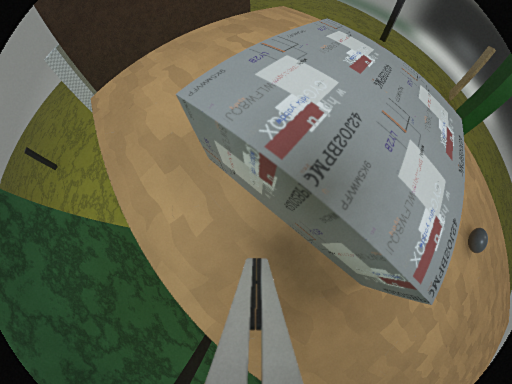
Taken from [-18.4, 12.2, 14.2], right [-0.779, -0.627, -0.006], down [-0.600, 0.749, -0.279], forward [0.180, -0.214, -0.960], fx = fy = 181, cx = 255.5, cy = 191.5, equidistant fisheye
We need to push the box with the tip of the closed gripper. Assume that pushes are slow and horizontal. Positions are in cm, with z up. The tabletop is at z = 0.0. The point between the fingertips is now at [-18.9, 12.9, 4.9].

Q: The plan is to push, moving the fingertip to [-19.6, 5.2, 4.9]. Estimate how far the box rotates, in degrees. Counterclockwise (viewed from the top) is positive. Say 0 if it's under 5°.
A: 0

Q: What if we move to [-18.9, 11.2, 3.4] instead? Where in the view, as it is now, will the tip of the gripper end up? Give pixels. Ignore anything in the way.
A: [274, 236]

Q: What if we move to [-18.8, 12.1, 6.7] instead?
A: [265, 249]

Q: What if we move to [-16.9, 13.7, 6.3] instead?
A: [208, 248]

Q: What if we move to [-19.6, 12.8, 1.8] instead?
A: [265, 261]

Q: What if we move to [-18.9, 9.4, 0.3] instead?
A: [284, 220]

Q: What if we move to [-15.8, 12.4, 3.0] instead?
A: [223, 220]

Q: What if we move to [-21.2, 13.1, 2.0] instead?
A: [282, 279]

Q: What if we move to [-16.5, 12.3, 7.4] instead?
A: [217, 216]
